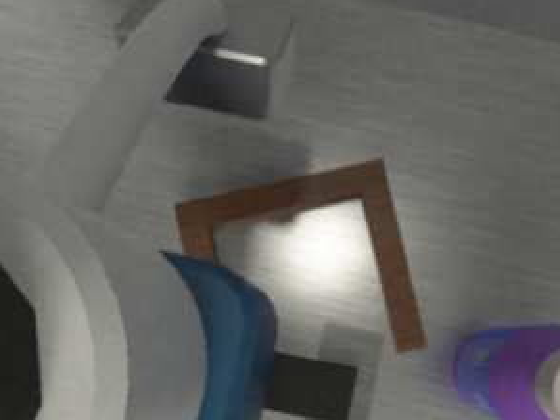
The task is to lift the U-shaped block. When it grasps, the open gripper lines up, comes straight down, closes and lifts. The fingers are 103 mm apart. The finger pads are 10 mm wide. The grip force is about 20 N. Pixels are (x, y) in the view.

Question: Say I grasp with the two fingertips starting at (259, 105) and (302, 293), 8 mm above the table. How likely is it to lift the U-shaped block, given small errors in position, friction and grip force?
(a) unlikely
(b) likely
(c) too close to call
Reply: b
